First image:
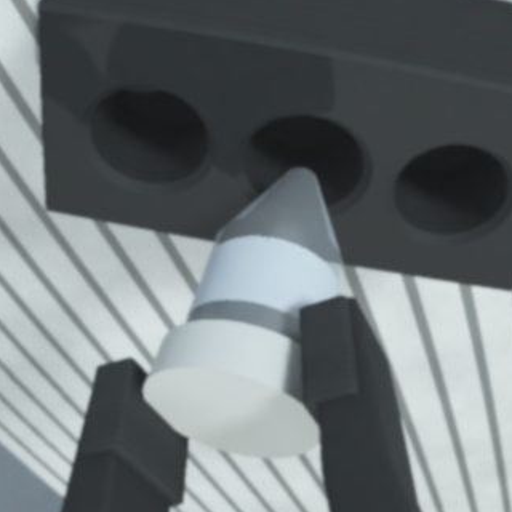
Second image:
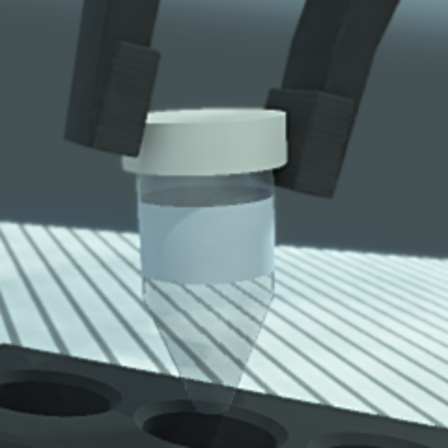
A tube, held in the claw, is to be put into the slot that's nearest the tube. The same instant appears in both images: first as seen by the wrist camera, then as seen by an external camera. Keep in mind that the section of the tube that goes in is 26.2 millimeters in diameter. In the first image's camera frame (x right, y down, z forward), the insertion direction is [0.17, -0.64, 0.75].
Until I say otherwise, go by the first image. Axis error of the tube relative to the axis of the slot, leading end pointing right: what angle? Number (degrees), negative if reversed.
9
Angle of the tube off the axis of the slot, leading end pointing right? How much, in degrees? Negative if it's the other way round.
9
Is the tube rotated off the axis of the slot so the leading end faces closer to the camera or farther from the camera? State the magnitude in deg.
closer, 5°
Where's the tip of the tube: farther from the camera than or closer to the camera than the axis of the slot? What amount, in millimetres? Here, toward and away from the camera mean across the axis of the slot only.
0 mm
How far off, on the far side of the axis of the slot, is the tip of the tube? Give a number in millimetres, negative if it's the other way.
0
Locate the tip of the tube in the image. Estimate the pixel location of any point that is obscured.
[301, 178]
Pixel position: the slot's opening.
[302, 170]
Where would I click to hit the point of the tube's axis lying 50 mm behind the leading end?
[244, 374]
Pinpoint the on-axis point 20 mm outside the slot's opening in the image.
[298, 233]
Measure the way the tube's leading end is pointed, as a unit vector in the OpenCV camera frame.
[0.31, -0.68, 0.66]
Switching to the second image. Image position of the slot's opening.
[211, 424]
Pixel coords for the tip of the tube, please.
[212, 408]
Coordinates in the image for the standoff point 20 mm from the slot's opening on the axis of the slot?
[223, 328]
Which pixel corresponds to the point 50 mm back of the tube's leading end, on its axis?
[204, 161]
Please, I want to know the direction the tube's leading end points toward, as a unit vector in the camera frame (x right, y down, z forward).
[0.03, 0.98, 0.17]
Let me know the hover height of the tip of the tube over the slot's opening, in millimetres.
3 mm
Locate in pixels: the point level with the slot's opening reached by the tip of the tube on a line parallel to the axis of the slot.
[210, 424]
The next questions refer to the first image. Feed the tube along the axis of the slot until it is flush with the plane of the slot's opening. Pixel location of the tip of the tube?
[302, 169]
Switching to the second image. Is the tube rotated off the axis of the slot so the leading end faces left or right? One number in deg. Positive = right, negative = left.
9
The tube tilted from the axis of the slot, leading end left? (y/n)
no
